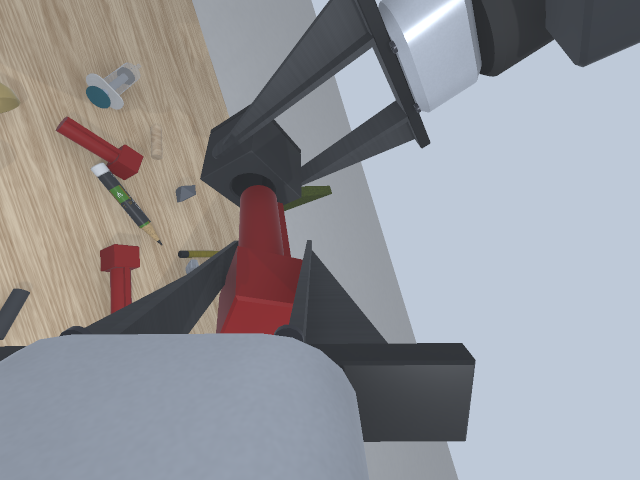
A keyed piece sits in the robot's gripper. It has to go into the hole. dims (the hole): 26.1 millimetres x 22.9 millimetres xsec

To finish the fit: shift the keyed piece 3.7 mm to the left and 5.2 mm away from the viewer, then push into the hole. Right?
Not yet. That move goes the wrong way. Swing the keyed piece's rear end 4° to the left and 19° away from the viewer, pivoting on its tip. Twist it 32° clockwise, as seen from its rear end. Shift the keyed piece 3.7 mm to the left and 5.2 mm toward the viewer. Then push it straight in.
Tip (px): (258, 201)
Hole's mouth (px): (252, 189)
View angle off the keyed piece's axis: 32°
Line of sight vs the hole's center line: 49°
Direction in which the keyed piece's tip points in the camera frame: [-0.17, -0.63, 0.75]
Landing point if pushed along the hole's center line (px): (259, 196)
